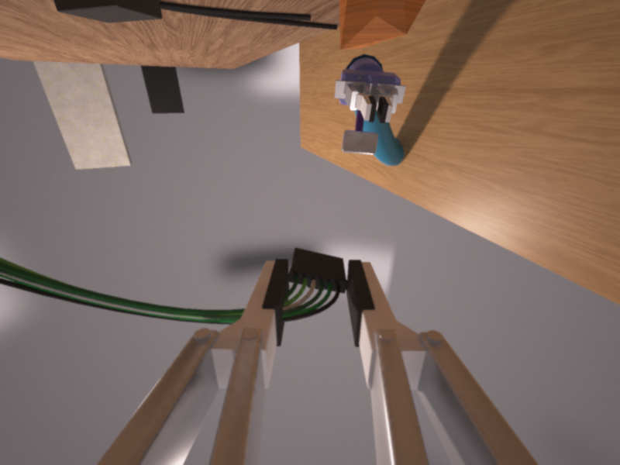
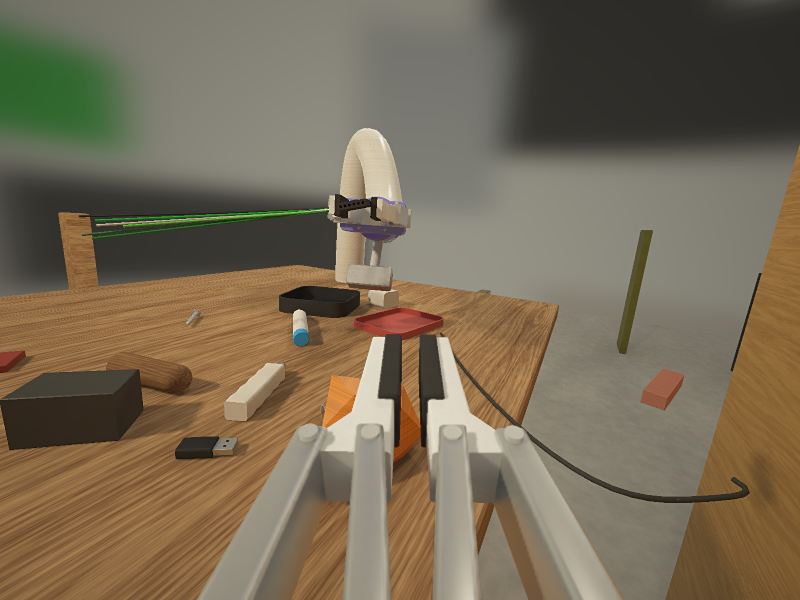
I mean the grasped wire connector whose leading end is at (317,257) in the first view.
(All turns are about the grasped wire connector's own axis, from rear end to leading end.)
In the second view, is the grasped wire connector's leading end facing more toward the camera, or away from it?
toward

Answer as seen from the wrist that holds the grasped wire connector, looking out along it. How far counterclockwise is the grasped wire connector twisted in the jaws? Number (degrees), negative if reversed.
-14
